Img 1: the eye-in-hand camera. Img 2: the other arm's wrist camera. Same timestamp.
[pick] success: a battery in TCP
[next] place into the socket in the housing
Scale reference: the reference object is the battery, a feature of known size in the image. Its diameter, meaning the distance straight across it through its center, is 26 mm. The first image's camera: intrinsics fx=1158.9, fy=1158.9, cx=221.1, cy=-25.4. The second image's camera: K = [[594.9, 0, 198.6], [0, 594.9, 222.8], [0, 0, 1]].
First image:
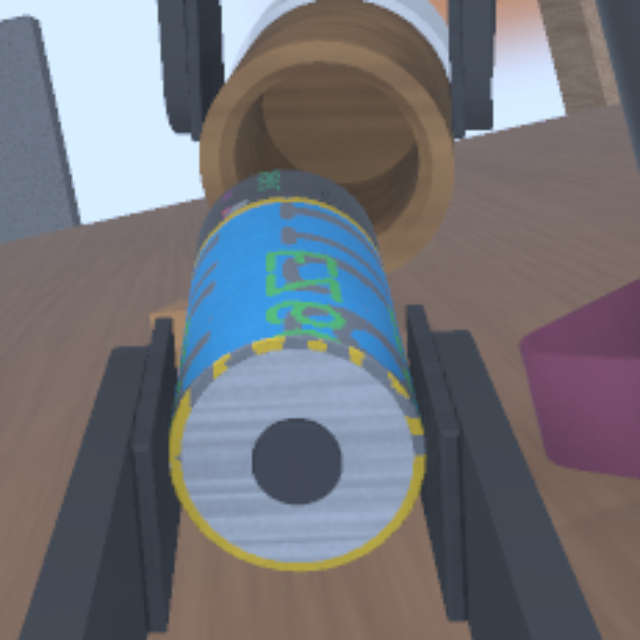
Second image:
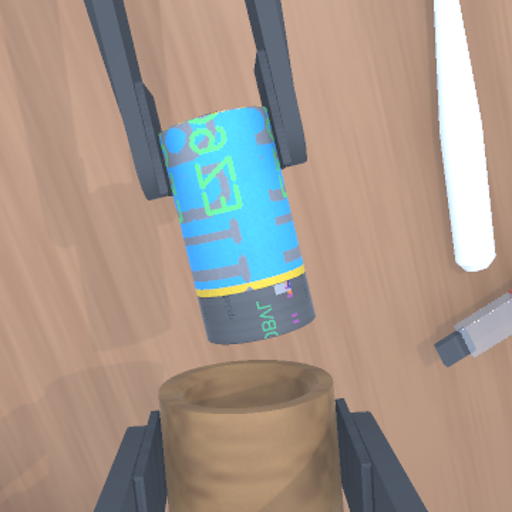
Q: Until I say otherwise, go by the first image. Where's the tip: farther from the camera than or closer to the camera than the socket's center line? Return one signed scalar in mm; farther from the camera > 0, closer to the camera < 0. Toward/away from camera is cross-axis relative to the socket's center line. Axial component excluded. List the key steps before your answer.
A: The first image: tip at (287, 255), socket at (324, 165)
The second image: tip at (261, 328), socket at (244, 383)
Let g be the gap along the axis, d the offset away from the first image's camera, and s the offset to the right in the first image
s ≈ -1.3 mm
In the first image it looks 13.8 mm out along the axis: 0.35 g + 0.94 d + 0.01 s = 13.8
In the second image it looks 12.2 mm out along the axis: 0.96 g + 0.27 d + 0.1 s = 12.2
Solving: g = 9.7 mm, d = 11.1 mm
Final answer: 11.1

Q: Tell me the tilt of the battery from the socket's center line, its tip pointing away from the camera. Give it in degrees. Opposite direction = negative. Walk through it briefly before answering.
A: Tip at (287, 255)
50 mm back along its center line: (296, 458)
If it were straight, that would be at (223, 458)
The difference has a component of 21.8 px closer to the camera
At about 8.83 px/mm, that's 21.8 / 8.83 = 2.5 mm
Its tail end leans asin(2.5 / 50) = 3° that way, so its tip points farther from the camera
Final answer: 3

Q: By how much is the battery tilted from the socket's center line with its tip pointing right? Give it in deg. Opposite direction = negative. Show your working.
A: Tip at (287, 255)
50 mm back along its center line: (296, 458)
If it were straight, that would be at (223, 458)
The difference has a component of 70.4 px right
At about 10.05 px/mm, that's 70.4 / 10.05 = 7.0 mm
Its tail end leans asin(7.0 / 50) = 8° that way, so its tip points left
Final answer: -8

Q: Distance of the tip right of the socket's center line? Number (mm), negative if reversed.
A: -1.3
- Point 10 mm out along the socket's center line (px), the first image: (317, 189)
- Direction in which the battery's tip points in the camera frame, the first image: [0.04, -0.17, 0.99]
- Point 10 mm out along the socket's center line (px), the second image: (240, 338)
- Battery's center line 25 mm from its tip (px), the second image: (236, 225)
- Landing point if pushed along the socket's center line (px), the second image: (264, 368)
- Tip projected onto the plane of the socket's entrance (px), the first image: (295, 229)

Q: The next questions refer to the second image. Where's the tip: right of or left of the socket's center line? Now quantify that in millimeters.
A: 4.8 mm right

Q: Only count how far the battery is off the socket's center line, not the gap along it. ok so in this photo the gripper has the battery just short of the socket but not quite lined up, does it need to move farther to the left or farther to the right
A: farther to the left
